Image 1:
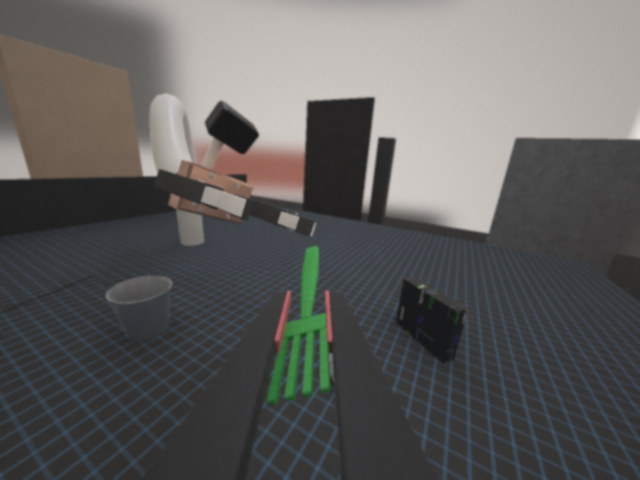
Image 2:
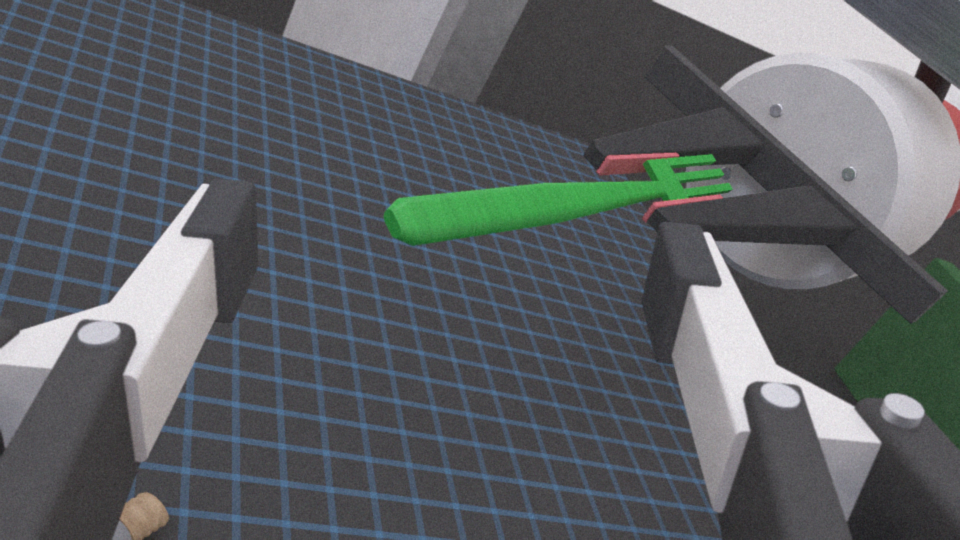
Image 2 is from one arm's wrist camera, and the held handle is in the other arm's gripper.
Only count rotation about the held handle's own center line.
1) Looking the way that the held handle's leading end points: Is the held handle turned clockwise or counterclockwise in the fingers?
counterclockwise
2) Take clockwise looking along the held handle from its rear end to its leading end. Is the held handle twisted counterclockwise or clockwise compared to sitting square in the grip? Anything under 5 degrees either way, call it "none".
counterclockwise
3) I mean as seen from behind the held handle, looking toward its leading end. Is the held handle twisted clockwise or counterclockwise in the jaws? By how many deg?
16 degrees counterclockwise
